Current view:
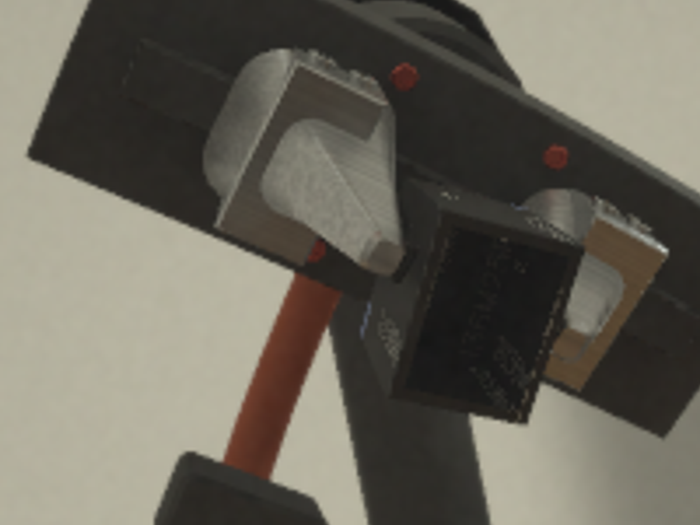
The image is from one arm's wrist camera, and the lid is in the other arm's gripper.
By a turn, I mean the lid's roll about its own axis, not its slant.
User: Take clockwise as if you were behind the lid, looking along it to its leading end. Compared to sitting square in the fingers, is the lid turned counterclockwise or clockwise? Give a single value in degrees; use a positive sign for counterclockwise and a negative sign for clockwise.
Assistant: -11
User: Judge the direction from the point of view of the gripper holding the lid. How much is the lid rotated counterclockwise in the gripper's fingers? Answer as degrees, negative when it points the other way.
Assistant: -11
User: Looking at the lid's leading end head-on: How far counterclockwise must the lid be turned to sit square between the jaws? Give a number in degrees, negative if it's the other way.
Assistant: -11
